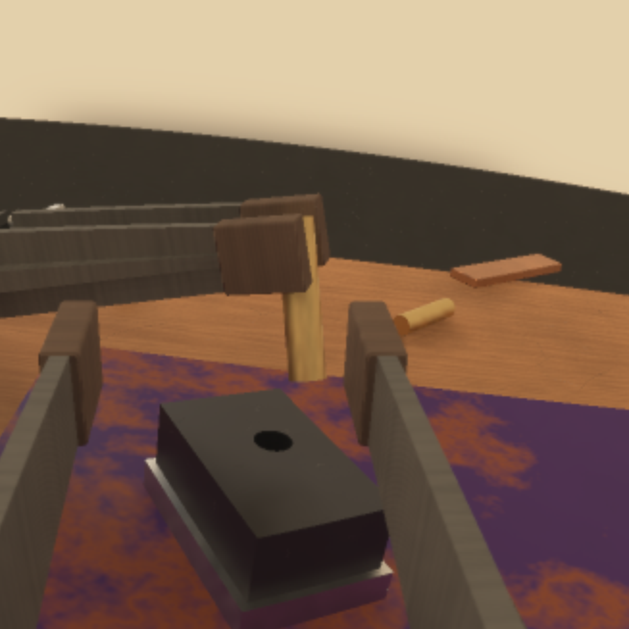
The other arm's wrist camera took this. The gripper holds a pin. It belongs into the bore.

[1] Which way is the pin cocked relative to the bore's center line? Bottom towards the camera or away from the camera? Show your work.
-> If it were straight, the pin would be seen about 63° from end-on
It's seen about 84° from end-on
Its upper end leans 84 - 63 = 21° away from the camera, so its bottom points towards the camera
=> Towards
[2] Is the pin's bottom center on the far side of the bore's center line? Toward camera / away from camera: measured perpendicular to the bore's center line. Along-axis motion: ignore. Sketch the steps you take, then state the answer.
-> Bottom at x=307, y=379, bore at x=273, y=440
Gap along the axis ≈ 23.4 mm
Pushed straight in, it lands at x=296, y=447
Its miss has a component of 3.2 px towards the camera
Scale that way ≈ 1.71 px/mm
Offset = 3.2 / 1.71 = 1.9 mm
=> No
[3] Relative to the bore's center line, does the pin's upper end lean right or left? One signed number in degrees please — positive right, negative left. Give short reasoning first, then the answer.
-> Bottom at x=307, y=379
20 mm back along its center line: x=302, y=310
If it were straight, that would be at x=317, y=316
The difference has a component of 16.0 px left
At about 3.52 px/mm, that's 16.0 / 3.52 = 4.5 mm
Its upper end leans asin(4.5 / 20) = 13° that way, so its bottom points right
=> -13
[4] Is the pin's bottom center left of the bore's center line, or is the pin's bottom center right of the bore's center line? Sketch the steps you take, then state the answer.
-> Bottom at x=307, y=379, bore at x=273, y=440
Gap along the axis ≈ 23.4 mm
Pushed straight in, it lands at x=296, y=447
Its miss has a component of 23.9 px right
Scale that way ≈ 3.29 px/mm
Offset = 23.9 / 3.29 = 7.3 mm
=> Right
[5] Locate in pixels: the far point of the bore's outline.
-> x=275, y=430
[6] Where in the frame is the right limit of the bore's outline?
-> x=293, y=443
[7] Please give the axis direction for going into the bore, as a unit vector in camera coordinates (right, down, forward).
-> [-0.10, 0.91, 0.39]
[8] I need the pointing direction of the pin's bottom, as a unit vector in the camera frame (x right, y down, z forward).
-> [0.08, 1.00, 0.01]
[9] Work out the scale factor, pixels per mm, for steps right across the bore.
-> 3.3
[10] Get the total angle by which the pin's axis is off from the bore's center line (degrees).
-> 25
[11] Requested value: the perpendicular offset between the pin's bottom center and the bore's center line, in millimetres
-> 7.5
